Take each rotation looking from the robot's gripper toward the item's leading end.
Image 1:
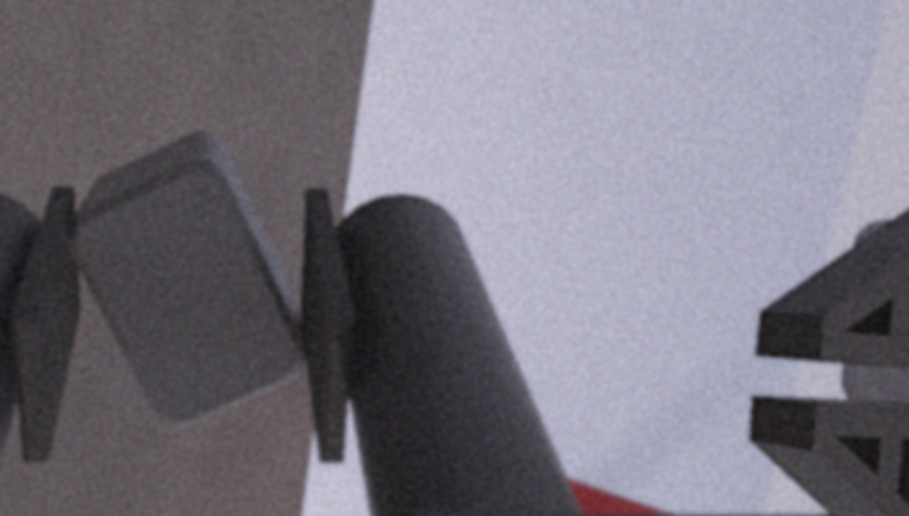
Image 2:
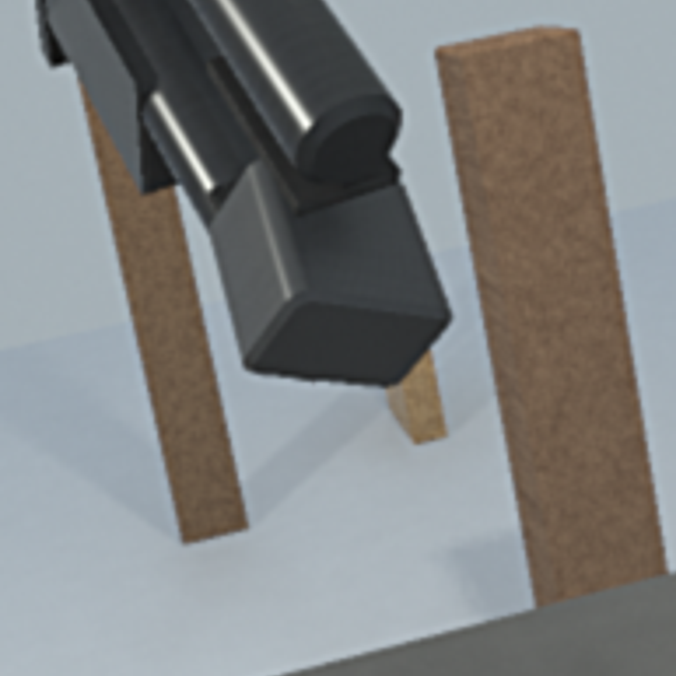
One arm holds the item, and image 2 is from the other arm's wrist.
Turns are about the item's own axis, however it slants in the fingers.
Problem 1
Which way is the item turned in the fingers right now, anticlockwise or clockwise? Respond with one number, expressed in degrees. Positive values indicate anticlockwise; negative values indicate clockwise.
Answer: +26
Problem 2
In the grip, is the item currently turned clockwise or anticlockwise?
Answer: anticlockwise
